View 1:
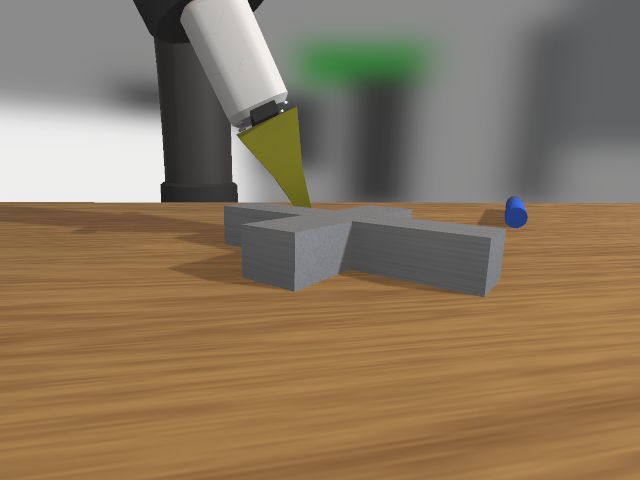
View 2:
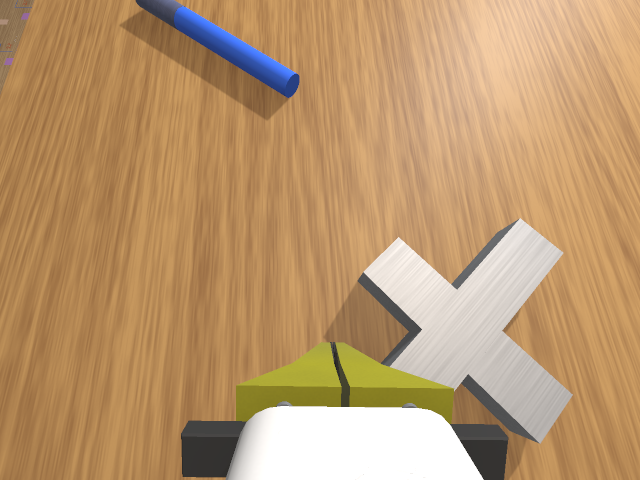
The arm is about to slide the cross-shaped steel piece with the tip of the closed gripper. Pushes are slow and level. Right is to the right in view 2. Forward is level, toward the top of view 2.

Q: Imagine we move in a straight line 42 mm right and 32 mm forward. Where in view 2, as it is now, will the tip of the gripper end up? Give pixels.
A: (411, 282)

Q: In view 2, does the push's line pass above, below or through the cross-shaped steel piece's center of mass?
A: Above it

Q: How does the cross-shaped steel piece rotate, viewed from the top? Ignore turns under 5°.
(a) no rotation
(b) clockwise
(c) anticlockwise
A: b
